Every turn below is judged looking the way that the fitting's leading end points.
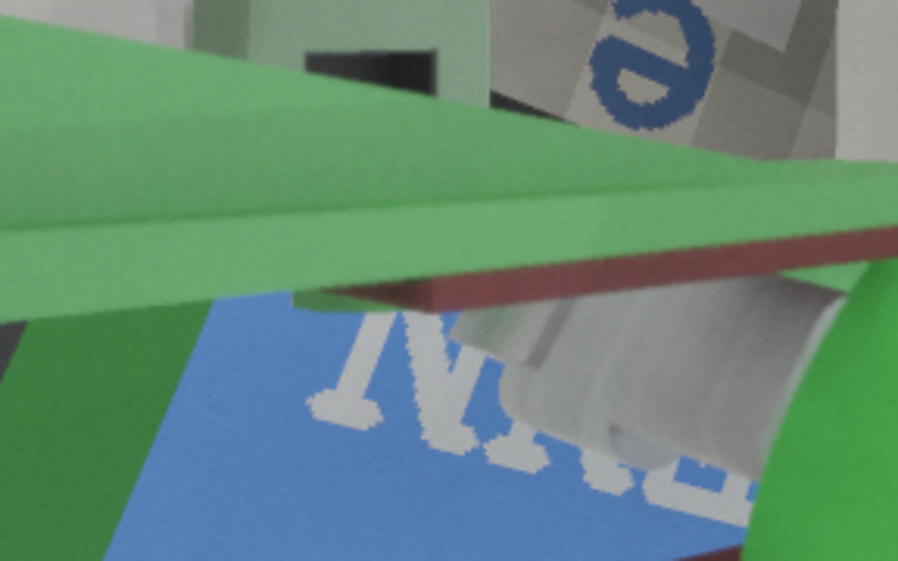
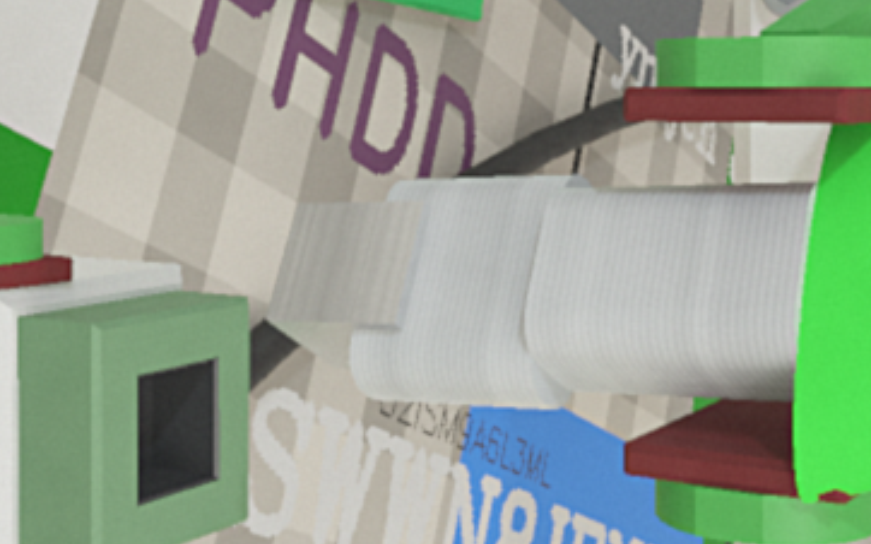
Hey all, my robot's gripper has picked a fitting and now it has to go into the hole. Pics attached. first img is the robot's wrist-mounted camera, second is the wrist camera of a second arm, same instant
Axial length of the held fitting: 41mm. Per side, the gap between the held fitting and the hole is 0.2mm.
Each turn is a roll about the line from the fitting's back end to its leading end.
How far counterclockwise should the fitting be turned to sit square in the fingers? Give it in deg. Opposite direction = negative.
30
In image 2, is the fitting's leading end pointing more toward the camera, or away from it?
away
